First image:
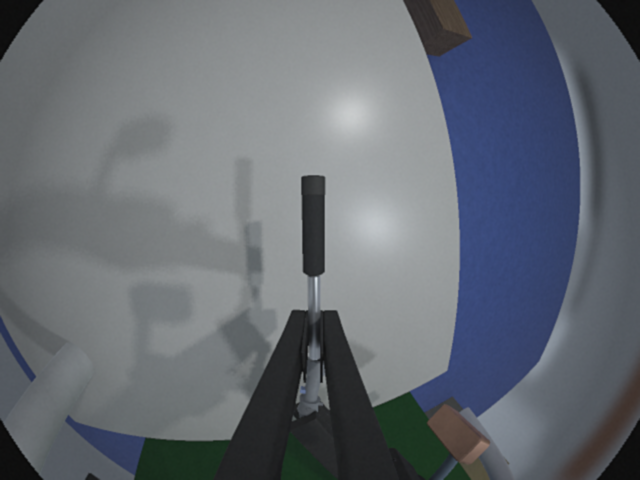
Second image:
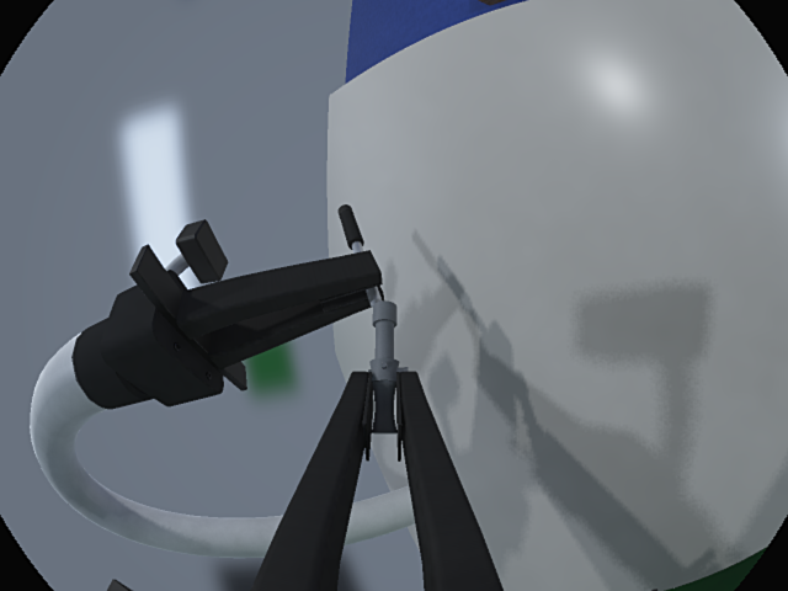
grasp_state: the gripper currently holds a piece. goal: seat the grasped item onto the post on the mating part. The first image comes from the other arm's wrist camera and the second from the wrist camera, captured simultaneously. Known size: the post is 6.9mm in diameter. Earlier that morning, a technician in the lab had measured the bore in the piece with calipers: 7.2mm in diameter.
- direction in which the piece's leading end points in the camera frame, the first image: [0.16, -0.98, 0.11]
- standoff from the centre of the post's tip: 0.36 cm
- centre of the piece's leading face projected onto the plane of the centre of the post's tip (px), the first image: (317, 354)
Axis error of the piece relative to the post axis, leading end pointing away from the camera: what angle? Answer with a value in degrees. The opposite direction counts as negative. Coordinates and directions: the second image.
-7
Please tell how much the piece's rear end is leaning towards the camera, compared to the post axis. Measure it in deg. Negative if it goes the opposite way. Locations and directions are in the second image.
-7
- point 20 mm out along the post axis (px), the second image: (387, 334)
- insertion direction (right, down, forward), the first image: [0.00, -0.98, -0.19]
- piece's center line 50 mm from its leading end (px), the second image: (384, 400)
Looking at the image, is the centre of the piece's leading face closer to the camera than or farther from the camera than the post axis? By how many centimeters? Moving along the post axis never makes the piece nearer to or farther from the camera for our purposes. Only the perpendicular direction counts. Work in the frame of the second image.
closer, 0.11 cm
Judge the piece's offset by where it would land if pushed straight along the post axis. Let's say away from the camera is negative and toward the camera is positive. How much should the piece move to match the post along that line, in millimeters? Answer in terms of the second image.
-1.1 mm
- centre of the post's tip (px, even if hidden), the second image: (377, 305)
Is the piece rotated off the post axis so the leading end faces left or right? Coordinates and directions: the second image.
right
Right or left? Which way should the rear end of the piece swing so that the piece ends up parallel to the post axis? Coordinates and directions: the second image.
right
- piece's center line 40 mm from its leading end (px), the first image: (308, 407)
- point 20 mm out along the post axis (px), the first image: (315, 380)
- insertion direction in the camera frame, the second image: [-0.29, -0.71, 0.63]
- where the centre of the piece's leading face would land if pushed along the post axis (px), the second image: (383, 301)
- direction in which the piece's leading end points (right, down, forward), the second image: [-0.01, -0.85, 0.52]
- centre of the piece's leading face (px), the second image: (384, 306)
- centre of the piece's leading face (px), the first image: (317, 358)
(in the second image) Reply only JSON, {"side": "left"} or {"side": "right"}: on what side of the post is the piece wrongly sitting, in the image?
{"side": "right"}
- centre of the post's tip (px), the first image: (314, 358)
